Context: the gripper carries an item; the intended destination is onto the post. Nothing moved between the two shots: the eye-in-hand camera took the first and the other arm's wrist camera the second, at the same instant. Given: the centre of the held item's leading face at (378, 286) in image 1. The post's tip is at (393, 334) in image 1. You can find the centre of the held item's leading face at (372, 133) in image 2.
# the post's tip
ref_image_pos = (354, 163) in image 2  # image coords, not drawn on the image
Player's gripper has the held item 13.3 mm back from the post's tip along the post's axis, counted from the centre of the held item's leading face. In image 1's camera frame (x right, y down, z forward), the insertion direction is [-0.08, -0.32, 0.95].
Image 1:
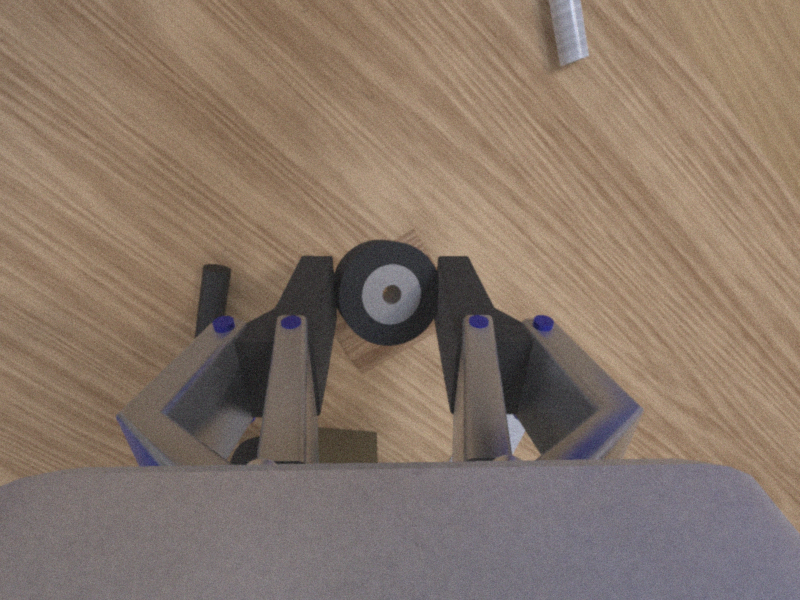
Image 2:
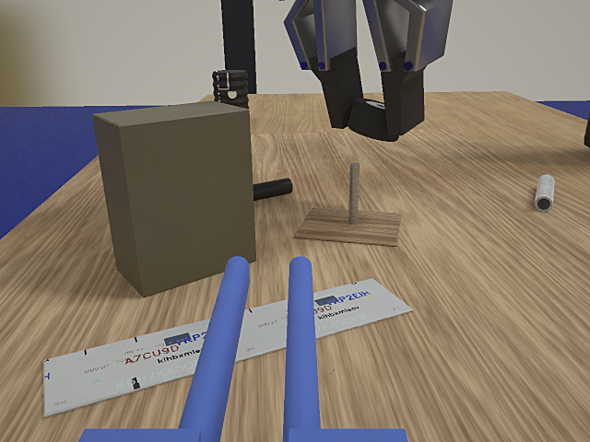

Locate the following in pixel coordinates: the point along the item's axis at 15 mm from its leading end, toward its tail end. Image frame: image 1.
(390, 293)
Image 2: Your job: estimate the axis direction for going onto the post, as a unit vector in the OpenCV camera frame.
[0.01, 0.93, 0.37]
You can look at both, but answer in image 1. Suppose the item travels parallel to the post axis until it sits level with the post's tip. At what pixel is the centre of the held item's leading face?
(377, 275)
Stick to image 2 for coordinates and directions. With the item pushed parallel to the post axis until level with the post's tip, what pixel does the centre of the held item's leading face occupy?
(371, 154)
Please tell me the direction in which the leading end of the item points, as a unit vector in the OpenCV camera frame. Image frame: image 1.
[-0.28, -0.16, 0.95]
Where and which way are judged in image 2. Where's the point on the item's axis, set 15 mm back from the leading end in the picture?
(379, 109)
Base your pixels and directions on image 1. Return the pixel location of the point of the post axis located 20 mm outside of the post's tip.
(396, 358)
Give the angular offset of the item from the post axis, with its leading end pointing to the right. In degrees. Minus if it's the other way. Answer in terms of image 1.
-13
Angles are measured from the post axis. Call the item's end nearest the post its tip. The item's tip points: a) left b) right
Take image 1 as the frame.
a
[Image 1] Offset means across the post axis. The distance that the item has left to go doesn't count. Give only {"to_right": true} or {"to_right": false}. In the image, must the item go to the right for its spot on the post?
{"to_right": true}
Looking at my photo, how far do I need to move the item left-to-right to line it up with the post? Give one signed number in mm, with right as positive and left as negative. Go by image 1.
+3 mm
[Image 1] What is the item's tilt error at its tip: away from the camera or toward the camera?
The tip is off by 7° away from the camera.
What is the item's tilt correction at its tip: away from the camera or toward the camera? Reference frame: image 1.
The tip needs 7° toward the camera.
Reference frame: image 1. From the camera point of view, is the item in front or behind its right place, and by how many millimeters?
In front, 24 mm
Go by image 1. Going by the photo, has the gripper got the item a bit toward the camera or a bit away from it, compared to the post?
A bit toward the camera, 24 mm.
